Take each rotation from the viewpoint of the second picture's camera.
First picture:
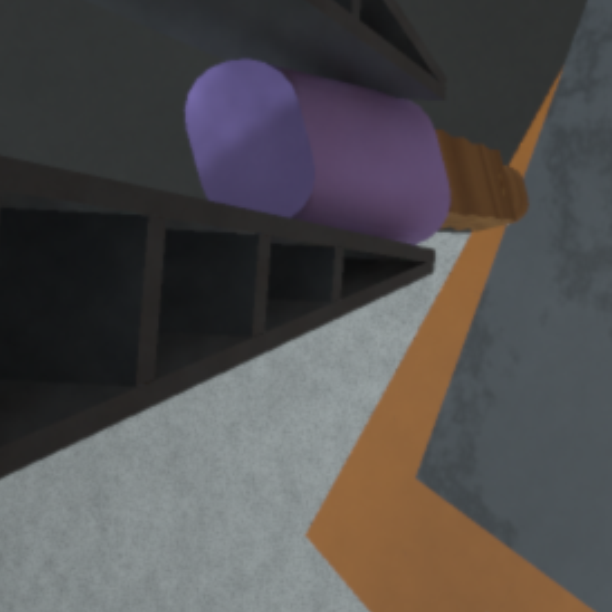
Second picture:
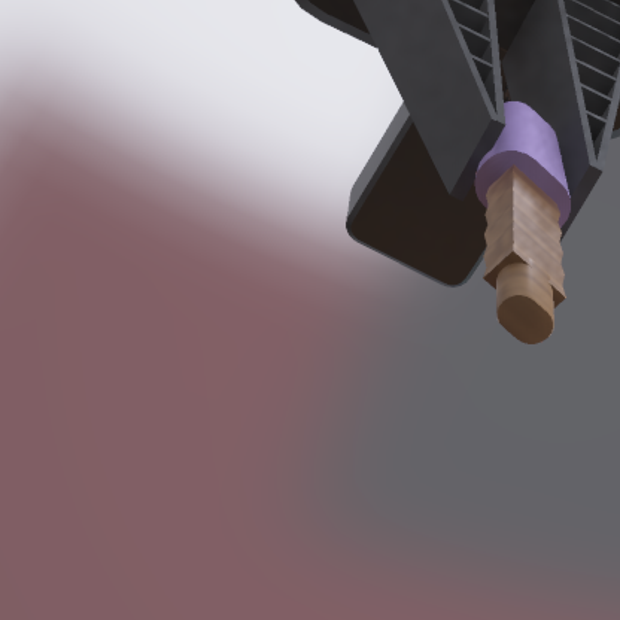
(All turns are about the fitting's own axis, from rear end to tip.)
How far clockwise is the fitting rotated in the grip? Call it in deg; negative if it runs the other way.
17

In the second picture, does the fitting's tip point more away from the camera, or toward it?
toward
